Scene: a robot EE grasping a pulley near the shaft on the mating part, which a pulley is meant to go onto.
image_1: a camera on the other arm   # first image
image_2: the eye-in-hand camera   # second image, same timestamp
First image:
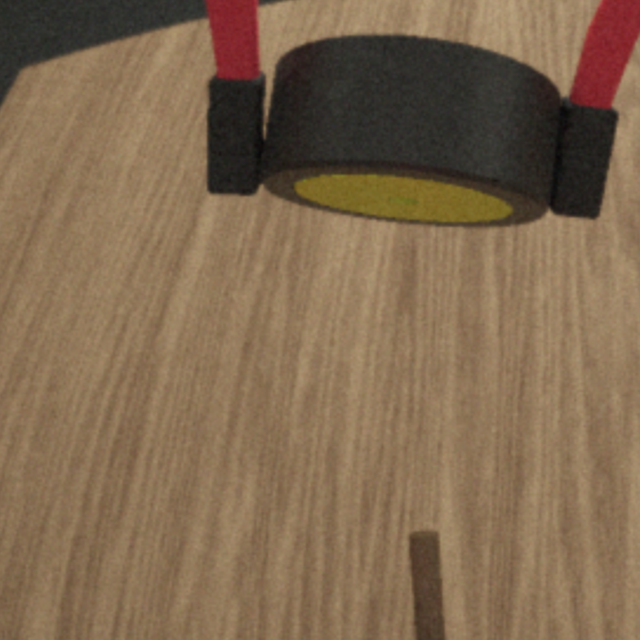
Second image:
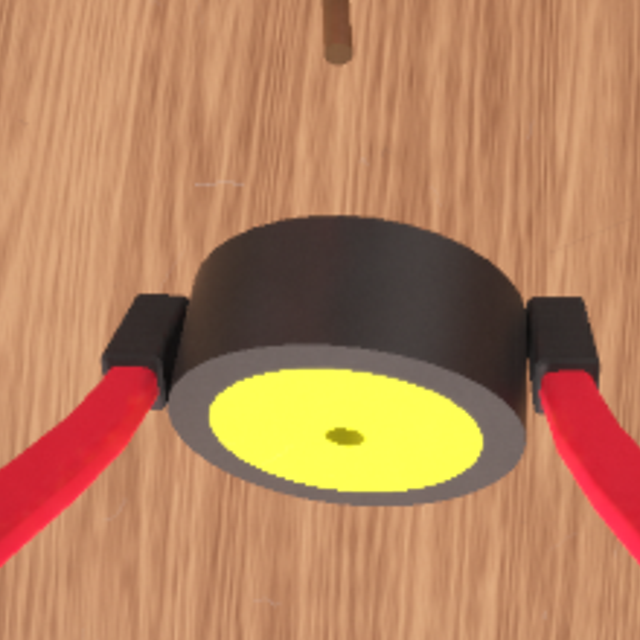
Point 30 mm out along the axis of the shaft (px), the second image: (346, 195)
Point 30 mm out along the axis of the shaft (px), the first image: (412, 335)
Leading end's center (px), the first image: (403, 200)
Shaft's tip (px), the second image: (338, 54)
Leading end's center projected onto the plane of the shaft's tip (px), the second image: (342, 54)
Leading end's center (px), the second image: (359, 313)
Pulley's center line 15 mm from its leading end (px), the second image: (347, 415)
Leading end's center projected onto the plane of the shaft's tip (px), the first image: (419, 534)

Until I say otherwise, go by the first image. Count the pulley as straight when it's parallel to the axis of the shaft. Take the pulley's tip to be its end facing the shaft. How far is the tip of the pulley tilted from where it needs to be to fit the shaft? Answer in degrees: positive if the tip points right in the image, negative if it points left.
-8.9°

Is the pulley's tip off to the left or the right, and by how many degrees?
The left, 8.9°

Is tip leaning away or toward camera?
toward
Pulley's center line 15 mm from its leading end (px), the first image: (415, 105)
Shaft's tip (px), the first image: (423, 533)
